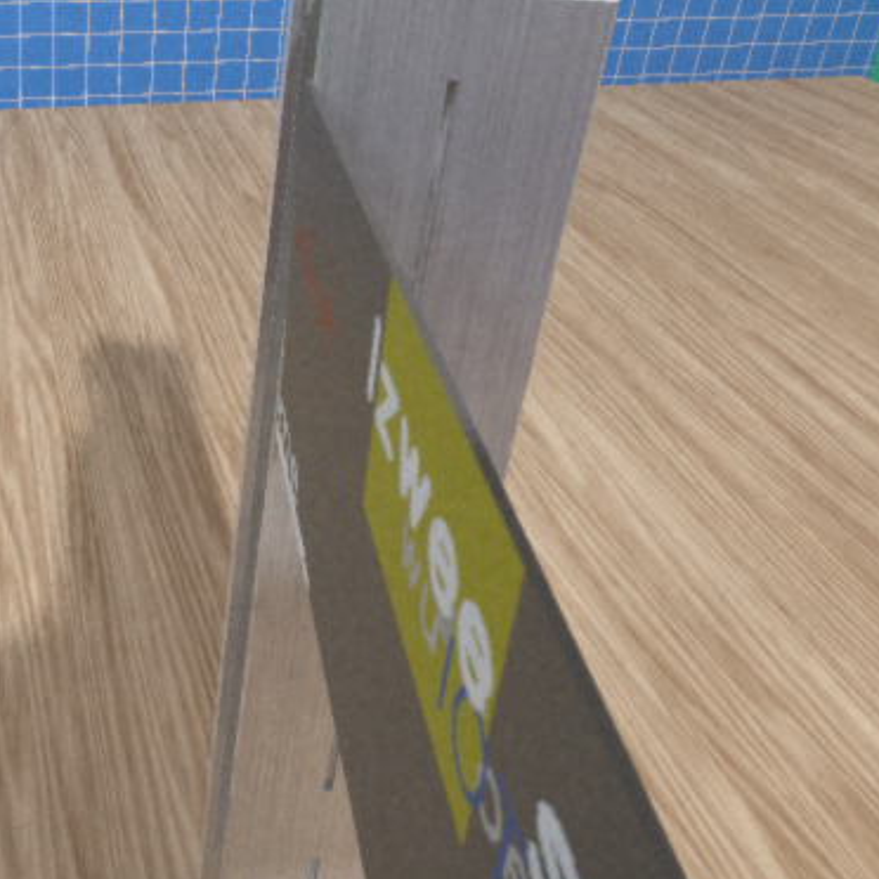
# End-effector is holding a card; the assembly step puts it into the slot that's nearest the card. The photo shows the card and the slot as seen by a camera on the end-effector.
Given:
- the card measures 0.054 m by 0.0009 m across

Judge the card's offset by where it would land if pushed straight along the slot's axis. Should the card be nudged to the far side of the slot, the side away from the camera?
Yes

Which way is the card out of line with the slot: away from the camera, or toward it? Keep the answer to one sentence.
It is out of line toward the camera.

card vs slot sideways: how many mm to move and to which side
15.6 mm, right

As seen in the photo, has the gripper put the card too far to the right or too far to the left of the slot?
It has put it too far to the left.

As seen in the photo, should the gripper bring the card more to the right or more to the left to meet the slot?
It should bring it more to the right.

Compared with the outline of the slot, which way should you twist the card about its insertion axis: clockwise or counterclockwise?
Twist it clockwise.

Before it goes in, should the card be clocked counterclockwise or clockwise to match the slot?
clockwise

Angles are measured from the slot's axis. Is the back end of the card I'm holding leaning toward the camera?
No.

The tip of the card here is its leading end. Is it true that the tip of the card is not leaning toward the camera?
No

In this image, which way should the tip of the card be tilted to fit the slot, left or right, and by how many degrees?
Right, 8 degrees

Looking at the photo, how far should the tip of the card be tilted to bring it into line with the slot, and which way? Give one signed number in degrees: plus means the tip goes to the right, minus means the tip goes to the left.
8°
